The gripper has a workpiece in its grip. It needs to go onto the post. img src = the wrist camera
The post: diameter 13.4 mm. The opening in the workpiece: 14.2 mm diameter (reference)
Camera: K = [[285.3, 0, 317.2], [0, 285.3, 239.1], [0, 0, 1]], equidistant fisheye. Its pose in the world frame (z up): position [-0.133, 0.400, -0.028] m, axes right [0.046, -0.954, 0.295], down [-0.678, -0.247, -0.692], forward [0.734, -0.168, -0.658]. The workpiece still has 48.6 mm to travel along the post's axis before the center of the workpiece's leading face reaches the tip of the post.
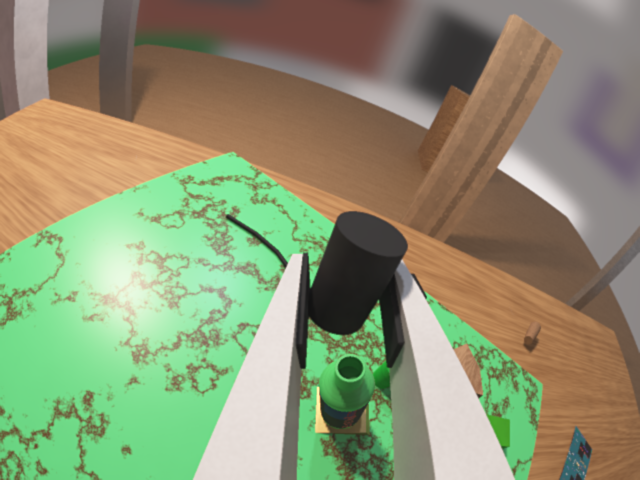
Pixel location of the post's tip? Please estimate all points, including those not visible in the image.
(350, 367)
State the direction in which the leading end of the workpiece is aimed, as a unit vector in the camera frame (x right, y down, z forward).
[-0.28, 0.80, 0.53]
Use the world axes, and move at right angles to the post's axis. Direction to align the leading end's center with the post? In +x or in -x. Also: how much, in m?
0.0023 m +x
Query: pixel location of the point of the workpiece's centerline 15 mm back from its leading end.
(354, 271)
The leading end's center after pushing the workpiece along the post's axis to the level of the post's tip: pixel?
(332, 372)
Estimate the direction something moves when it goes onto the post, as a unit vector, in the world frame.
[0.00, -0.32, -0.95]
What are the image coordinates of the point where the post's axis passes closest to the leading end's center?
(362, 304)
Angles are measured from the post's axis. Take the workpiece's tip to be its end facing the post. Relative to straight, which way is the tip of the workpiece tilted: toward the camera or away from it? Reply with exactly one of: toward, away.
toward
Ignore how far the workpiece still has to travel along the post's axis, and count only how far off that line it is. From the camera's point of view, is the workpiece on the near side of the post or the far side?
The near side.
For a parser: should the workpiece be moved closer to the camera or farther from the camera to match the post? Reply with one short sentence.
It should be moved farther from the camera.
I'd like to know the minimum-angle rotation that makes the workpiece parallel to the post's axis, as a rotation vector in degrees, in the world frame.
[-17, -9, 3]
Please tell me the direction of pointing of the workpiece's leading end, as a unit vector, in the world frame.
[-0.16, -0.02, -0.99]
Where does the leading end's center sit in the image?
(335, 310)
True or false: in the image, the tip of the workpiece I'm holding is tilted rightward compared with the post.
False
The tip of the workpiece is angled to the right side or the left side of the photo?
It is angled to the left side.
